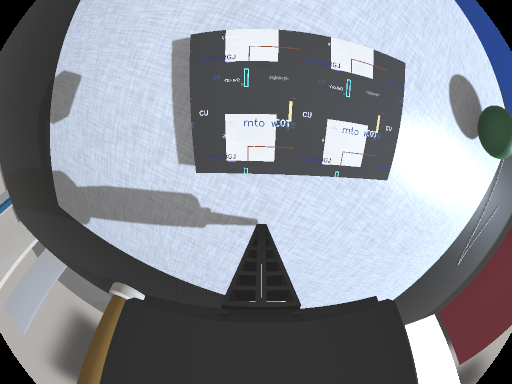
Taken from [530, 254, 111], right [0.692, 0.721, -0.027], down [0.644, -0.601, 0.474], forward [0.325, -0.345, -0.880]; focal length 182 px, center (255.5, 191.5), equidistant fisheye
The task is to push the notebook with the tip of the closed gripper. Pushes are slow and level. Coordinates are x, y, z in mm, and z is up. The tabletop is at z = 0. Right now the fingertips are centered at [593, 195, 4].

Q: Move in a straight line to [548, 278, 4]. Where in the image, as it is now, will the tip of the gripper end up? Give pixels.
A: [312, 99]

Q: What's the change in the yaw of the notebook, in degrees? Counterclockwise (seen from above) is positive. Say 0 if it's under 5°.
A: 0
